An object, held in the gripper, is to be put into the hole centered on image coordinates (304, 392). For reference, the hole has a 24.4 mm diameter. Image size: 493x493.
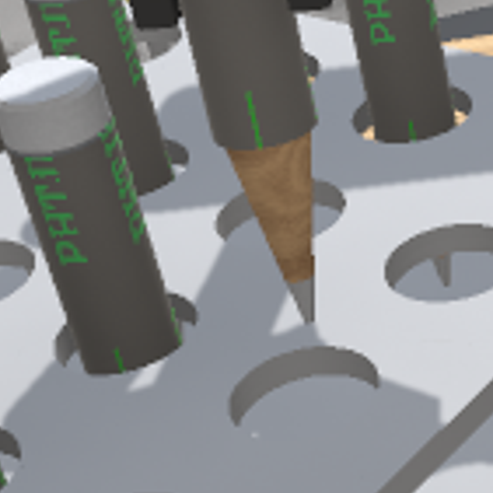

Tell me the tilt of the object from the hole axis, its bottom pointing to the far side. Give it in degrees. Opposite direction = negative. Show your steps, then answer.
If it were straight, the object would be seen about 56° from end-on
It's seen about 63° from end-on
Its tail end leans 63 - 56 = 7° to the far side, so its bottom points to the near side
Final answer: -7

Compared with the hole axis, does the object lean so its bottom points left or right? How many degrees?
Left, 2°

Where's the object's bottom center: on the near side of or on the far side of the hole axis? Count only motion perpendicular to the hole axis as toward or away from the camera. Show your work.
Bottom at (309, 321), hole at (304, 392)
Gap along the axis ≈ 0.3 mm
Pushed straight in, it lands at (309, 322)
Its miss has a component of 65.7 px to the far side
Scale that way ≈ 3.47 px/mm
Offset = 65.7 / 3.47 = 18.9 mm
Final answer: Far side

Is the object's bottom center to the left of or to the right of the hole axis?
Right

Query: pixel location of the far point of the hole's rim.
(293, 350)

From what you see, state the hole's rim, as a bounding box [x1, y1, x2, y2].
[228, 346, 379, 441]

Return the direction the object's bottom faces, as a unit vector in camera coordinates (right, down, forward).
[0.09, 0.88, 0.47]

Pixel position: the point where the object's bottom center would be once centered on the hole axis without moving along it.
(303, 391)
